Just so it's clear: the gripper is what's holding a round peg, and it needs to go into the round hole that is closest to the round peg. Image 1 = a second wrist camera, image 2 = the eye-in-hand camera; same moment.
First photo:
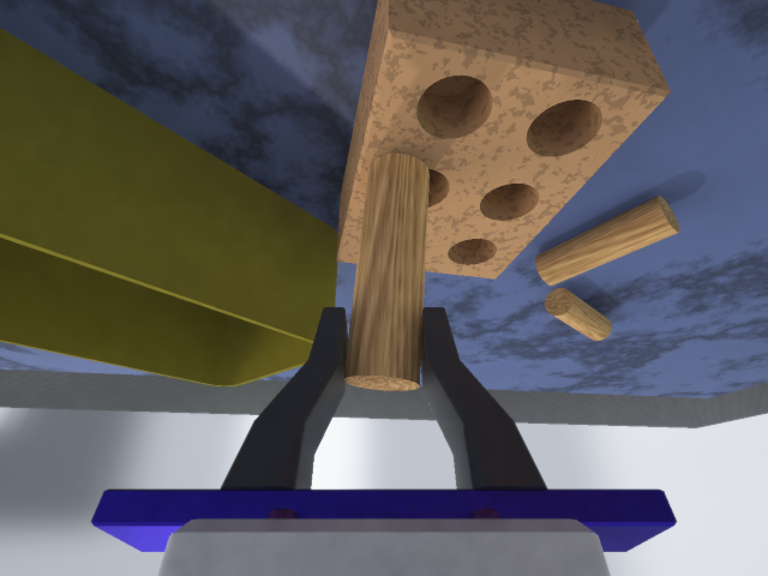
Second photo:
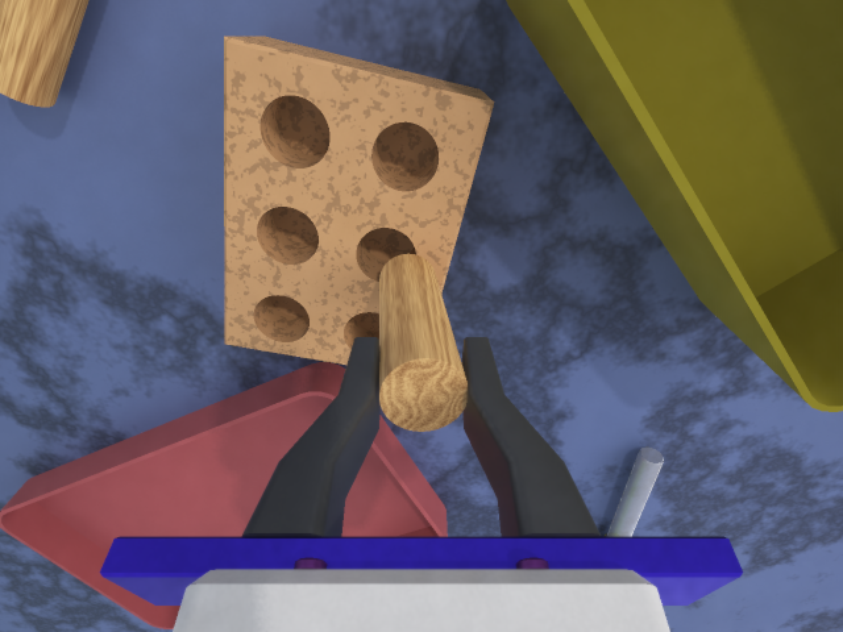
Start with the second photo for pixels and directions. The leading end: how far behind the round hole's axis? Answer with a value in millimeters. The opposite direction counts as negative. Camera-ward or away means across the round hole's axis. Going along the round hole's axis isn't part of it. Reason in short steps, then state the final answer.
The second photo: leading end at (407, 280), round hole at (386, 256)
The first photo: leading end at (398, 174), round hole at (419, 189)
Let g be the gap along the axis, d the offset away from the second photo's camera, and s the offset to the right in the second photo
s ≈ 8.2 mm
In the second photo it looks 7.0 mm out along the axis: 0.41 g + 0.91 d - 0.06 s = 7.0
In the first photo it looks -5.1 mm out along the axis: 0.76 g - 0.64 d - 0.15 s = -5.1
Solving: g = 1.3 mm, d = 7.6 mm
Answer: 7.6

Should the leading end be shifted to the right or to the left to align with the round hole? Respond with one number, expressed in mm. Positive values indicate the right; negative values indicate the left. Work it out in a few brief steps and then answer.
Leading end at (407, 280), round hole at (386, 256)
Gap along the axis ≈ 1.3 mm
Pushed straight in, it lands at (408, 279)
Its miss has a component of 24.1 px to the right
Scale that way ≈ 2.93 px/mm
Offset = 24.1 / 2.93 = 8.2 mm
Answer: -8.2

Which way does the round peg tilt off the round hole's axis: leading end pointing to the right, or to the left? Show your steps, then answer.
Leading end at (407, 280)
50 mm back along its center line: (418, 357)
If it were straight, that would be at (403, 371)
The difference has a component of 14.0 px to the right
At about 3.99 px/mm, that's 14.0 / 3.99 = 3.5 mm
Its rear end leans asin(3.5 / 50) = 4° that way, so its leading end points to the left
Answer: left

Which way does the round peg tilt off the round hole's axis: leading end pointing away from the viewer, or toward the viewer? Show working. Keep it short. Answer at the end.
If it were straight, the round peg would be seen about 27° from end-on
It's seen about 23° from end-on
Its rear end leans 27 - 23 = 4° toward the viewer, so its leading end points away from the viewer
Answer: away

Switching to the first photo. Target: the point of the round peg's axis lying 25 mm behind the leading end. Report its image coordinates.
(393, 243)

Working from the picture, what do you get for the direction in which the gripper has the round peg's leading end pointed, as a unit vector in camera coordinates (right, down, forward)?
[0.08, -0.92, 0.39]

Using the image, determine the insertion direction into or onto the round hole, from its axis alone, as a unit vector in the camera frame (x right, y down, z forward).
[0.00, -0.88, 0.47]

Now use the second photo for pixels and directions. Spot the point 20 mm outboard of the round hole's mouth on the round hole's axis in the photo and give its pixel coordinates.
(381, 283)

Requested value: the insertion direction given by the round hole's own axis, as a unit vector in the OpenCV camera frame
[0.00, -0.52, 0.85]

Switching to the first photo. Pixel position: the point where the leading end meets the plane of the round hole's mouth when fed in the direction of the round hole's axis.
(398, 171)

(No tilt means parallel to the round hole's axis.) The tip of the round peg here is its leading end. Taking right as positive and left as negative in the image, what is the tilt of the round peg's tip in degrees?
5°
